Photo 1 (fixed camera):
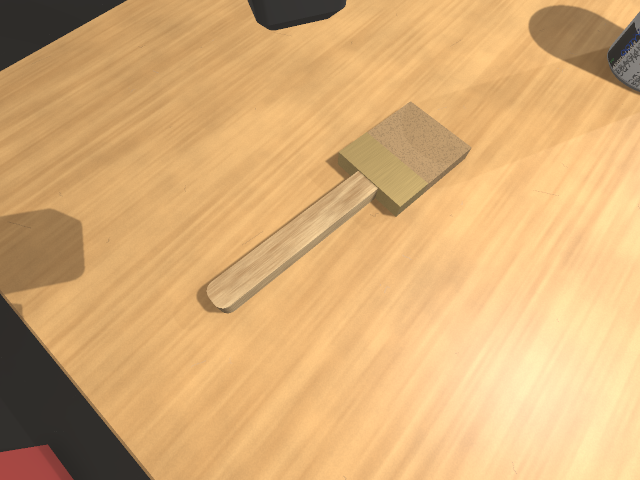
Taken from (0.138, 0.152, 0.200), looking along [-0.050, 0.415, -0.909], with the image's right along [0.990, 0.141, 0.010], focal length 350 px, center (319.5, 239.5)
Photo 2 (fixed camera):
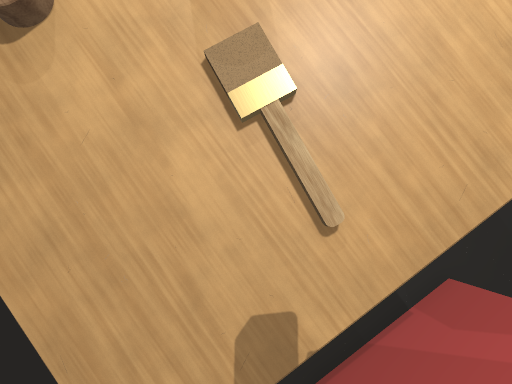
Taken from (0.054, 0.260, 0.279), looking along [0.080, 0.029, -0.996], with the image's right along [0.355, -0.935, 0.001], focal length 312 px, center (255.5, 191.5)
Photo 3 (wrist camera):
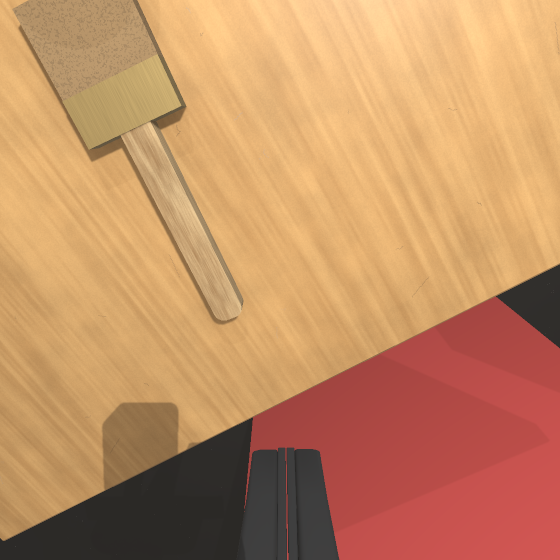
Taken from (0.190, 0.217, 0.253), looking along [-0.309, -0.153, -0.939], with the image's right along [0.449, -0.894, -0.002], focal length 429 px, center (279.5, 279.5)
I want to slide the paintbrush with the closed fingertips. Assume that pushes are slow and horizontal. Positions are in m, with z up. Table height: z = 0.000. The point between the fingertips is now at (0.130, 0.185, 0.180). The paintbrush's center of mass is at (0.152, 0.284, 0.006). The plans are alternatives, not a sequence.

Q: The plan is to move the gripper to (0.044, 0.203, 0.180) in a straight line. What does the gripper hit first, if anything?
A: Nothing

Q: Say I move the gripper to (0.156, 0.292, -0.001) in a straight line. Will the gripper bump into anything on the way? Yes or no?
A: Yes

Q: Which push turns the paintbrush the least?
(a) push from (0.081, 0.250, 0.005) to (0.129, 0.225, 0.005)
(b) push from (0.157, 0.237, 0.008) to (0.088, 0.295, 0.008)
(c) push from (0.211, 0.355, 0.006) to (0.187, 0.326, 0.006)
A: (c)

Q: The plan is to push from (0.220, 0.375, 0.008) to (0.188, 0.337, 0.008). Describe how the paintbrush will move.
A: It slides along with almost no turn.

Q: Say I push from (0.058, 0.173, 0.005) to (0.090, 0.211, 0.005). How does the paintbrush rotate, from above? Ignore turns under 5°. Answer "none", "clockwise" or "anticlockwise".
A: none

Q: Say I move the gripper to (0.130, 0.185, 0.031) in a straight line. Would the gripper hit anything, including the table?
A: No.
